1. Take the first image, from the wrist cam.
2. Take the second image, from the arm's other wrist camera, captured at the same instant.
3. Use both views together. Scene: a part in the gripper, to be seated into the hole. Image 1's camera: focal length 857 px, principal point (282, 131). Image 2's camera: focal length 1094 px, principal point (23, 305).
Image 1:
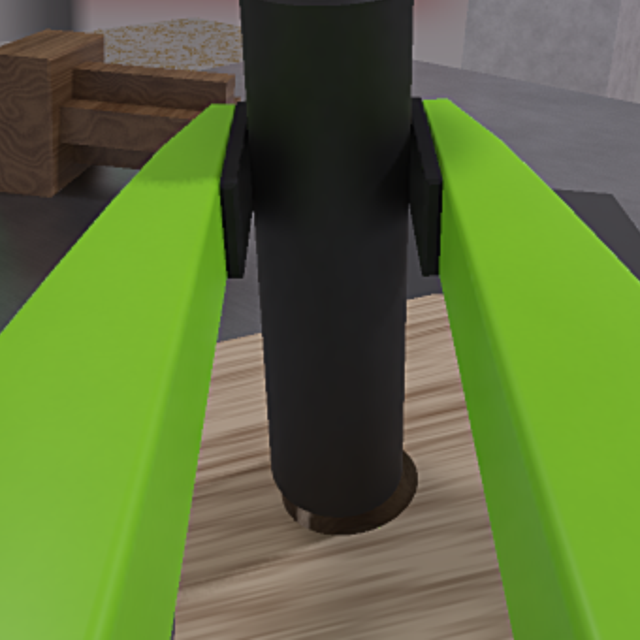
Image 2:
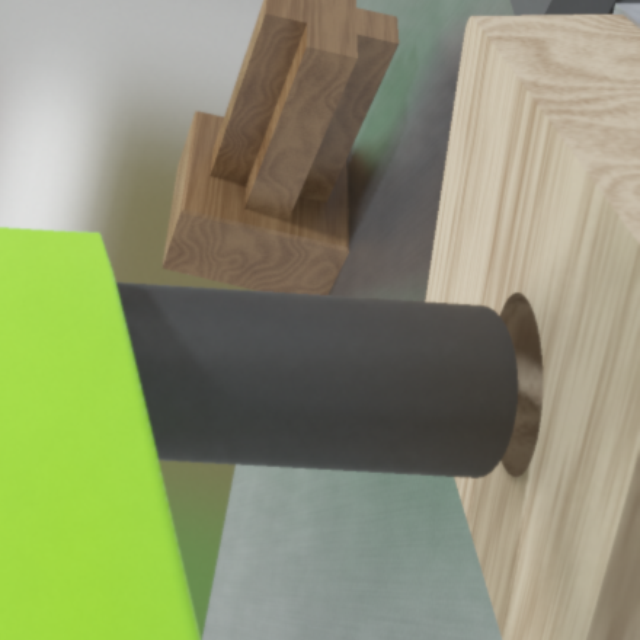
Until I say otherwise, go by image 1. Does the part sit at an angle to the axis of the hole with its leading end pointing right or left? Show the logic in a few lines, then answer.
Leading end at (336, 462)
50 mm back along its center line: (330, 211)
If it were straight, that would be at (281, 196)
The difference has a component of 44.0 px right
At about 6.68 px/mm, that's 44.0 / 6.68 = 6.6 mm
Its tail end leans asin(6.6 / 50) = 8° that way, so its leading end points left
=> Left
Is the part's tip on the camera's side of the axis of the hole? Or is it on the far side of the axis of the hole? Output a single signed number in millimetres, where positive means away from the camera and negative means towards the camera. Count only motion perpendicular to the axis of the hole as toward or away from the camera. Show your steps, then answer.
Image 1: leading end at (336, 462), hole at (349, 482)
Image 2: leading end at (475, 391), hole at (514, 384)
Let g be the gap along the axis, d the offset away from image 1's camera, and s the offset to the right in image 1
s ≈ -1.5 mm
In image 1 it looks 3.5 mm out along the axis: 0.76 g + 0.65 d = 3.5
In image 2 it looks 4.6 mm out along the axis: 0.97 g + 0.21 d - 0.15 s = 4.6
Solving: g = 4.5 mm, d = 0.1 mm
=> 0.1
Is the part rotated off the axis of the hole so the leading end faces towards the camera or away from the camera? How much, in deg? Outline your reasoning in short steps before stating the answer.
If it were straight, the part would be seen about 51° from end-on
It's seen about 43° from end-on
Its tail end leans 51 - 43 = 8° towards the camera, so its leading end points away from the camera
=> Away, 8°
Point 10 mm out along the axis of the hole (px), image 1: (339, 434)
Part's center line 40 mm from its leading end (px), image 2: (171, 373)
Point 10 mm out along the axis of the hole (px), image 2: (433, 381)
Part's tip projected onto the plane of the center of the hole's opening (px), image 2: (512, 392)
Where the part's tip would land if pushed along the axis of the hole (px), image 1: (340, 483)
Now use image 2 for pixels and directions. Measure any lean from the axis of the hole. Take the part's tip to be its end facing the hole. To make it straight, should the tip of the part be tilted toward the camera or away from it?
The tip should be tilted 11° toward the camera.
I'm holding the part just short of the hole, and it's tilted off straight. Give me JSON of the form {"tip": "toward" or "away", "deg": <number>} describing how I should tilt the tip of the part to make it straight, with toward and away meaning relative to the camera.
{"tip": "toward", "deg": 11}
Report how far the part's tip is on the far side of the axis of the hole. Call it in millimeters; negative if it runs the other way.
1.0
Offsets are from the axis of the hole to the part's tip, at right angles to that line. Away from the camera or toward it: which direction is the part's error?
Away from the camera.
